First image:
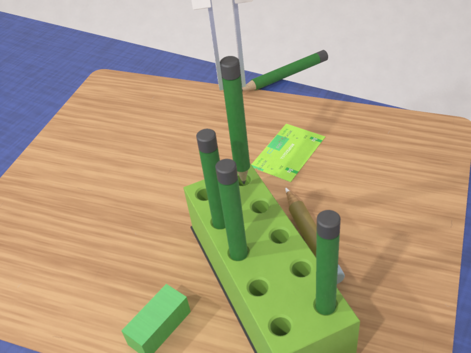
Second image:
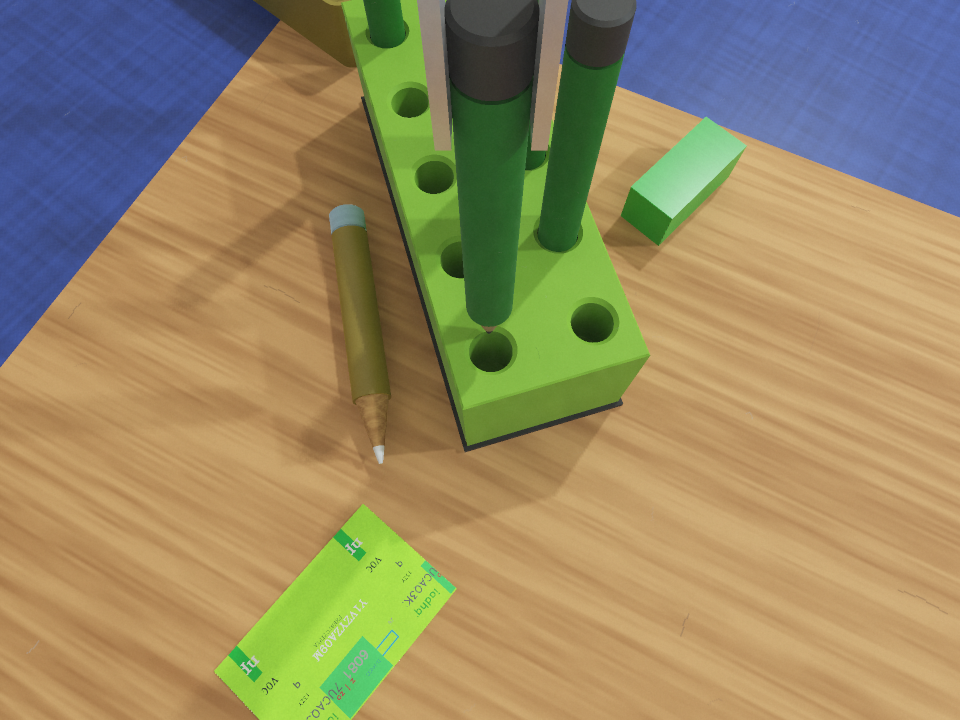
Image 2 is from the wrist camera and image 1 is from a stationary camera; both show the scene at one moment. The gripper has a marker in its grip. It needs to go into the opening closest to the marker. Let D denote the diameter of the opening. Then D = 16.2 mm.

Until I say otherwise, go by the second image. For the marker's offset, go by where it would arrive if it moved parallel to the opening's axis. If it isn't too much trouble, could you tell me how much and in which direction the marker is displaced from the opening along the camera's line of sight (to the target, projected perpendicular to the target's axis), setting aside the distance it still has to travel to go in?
7.0 mm away from the camera

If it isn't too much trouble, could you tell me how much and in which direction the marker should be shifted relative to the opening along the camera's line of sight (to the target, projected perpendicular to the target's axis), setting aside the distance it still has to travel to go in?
7.0 mm toward the camera

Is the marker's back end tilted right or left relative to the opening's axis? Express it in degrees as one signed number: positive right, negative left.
0.0
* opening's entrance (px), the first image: (242, 178)
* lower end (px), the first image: (244, 183)
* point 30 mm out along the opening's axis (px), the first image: (239, 156)
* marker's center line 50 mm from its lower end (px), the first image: (239, 145)
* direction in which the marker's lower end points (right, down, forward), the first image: [0.09, 0.70, 0.70]
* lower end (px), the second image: (489, 331)
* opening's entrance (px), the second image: (490, 349)
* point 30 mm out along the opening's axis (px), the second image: (491, 317)
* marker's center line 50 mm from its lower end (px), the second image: (489, 268)
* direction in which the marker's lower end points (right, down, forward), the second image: [0.00, 0.34, 0.94]
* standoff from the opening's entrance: 0.2 mm
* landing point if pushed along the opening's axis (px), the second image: (489, 332)
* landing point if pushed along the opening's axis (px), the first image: (244, 183)
